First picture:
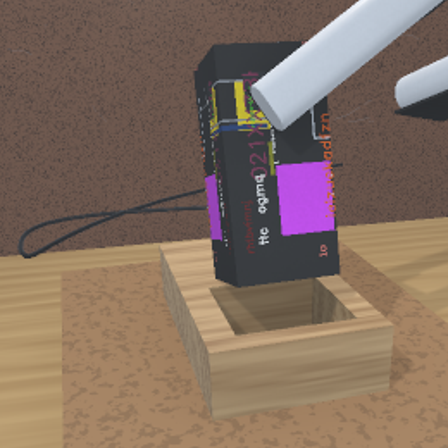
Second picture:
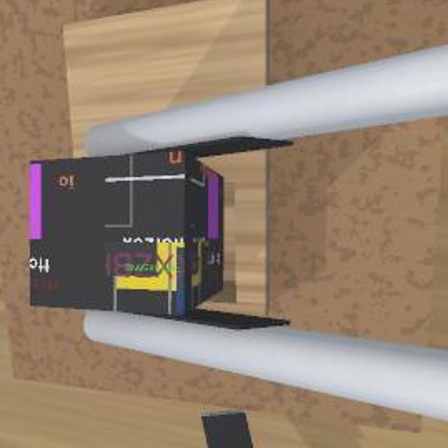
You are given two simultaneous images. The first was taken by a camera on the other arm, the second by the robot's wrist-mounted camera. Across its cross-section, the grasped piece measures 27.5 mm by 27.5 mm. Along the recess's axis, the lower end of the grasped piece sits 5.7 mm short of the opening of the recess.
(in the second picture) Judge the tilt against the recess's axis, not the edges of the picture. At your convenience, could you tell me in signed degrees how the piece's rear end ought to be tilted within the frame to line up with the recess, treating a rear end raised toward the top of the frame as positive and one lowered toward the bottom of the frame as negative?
-16°
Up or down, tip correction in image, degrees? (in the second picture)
Up 16°
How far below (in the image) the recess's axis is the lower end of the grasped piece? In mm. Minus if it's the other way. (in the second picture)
-4
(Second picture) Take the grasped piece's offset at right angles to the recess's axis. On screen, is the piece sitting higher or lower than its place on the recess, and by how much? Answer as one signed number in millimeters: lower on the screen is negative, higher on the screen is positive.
+4 mm
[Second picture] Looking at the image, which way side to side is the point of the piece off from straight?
Right
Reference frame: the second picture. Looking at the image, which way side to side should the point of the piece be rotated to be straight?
Left
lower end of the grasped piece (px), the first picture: [274, 276]
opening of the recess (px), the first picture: [278, 302]
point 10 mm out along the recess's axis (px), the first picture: [278, 267]
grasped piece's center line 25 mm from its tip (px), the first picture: [265, 184]
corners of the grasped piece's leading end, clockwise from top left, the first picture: [215, 278], [304, 267], [340, 274], [237, 287]
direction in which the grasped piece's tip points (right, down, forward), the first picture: [0.10, 0.98, 0.16]
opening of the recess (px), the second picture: [168, 243]
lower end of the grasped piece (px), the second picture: [165, 233]
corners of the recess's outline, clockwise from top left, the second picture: [104, 186], [234, 182], [236, 303], [112, 296]
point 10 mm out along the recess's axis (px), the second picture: [161, 255]
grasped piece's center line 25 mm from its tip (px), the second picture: [143, 233]
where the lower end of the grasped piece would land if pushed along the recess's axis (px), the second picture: [169, 227]
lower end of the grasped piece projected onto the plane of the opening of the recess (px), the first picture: [274, 295]
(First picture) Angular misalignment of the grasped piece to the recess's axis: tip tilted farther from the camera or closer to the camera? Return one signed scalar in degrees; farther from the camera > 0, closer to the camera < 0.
-16
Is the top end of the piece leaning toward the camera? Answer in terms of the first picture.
No
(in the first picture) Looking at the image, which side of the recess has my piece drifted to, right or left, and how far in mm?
Left, 1 mm
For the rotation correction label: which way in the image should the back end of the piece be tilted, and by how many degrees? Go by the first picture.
Right, 5°
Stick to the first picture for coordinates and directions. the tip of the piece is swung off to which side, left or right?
right
